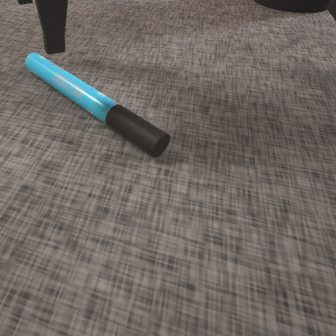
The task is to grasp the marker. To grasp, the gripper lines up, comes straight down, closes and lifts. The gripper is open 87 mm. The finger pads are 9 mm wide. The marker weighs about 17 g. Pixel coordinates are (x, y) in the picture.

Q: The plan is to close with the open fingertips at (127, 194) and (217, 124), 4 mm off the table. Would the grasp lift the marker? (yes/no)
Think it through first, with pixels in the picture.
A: Way in: clear.
Between the pads: nothing. They close 5 mm to the side of it.
Answer: no
